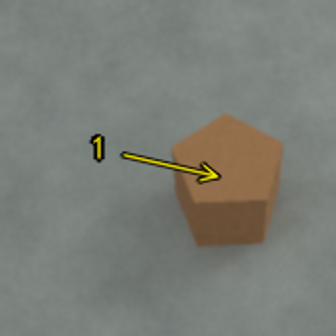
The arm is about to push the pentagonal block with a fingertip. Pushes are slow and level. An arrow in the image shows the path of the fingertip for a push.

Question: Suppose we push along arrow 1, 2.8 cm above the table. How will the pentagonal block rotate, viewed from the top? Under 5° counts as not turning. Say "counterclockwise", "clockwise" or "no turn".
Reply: no turn
